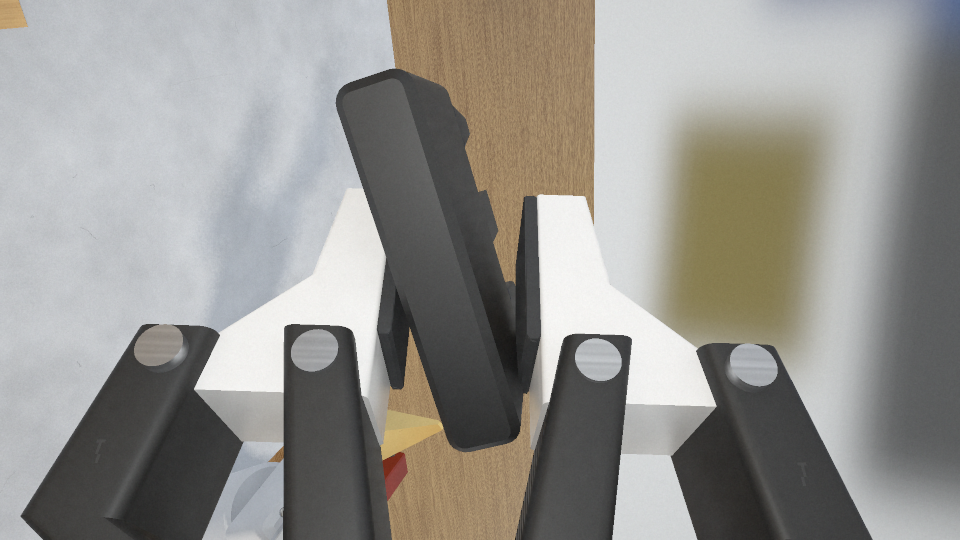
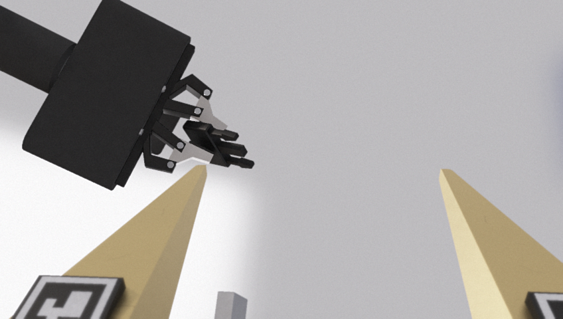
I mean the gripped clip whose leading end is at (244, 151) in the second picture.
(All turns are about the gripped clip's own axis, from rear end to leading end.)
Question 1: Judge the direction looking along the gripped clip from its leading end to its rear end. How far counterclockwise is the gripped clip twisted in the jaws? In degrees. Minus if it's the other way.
-19

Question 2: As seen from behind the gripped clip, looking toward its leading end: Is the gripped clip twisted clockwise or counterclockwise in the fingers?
Counterclockwise
